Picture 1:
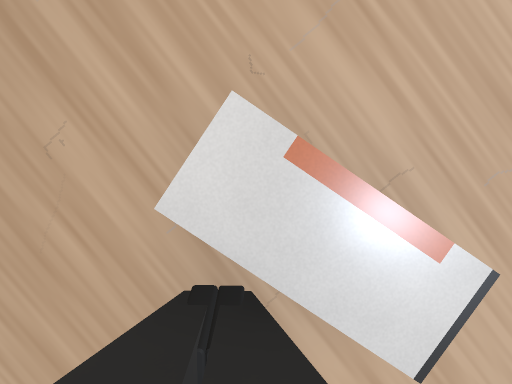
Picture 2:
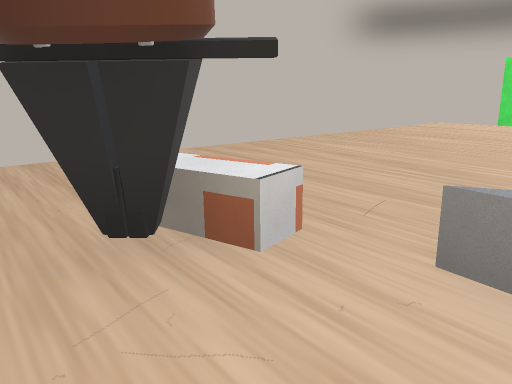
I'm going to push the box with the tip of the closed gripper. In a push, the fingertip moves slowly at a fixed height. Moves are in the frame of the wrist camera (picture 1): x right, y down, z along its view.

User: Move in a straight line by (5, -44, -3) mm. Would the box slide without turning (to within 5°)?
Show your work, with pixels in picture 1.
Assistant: The push goes from (218, 305) to (234, 166).
In picture 1, it goes mostly up.
The center of mass is at (317, 231). Projected to the push's height, it's at (311, 225).
The push's line passes left of the center of mass.
Pushing up, left of the center of mass, turns it clockwise.
Answer: No.

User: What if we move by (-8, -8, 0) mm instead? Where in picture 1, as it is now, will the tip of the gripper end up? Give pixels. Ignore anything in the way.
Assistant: (193, 279)
